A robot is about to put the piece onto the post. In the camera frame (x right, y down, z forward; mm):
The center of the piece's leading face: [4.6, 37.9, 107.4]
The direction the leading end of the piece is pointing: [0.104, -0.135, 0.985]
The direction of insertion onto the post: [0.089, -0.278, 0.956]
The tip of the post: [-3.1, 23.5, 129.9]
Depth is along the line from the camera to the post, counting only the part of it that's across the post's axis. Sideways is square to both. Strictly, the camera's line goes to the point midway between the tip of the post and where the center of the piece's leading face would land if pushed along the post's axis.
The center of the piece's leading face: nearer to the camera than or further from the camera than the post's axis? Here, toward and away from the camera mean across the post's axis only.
Further
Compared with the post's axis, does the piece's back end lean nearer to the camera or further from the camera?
Nearer
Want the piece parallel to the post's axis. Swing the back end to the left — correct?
No
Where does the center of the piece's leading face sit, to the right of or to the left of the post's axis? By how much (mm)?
10.9 mm right
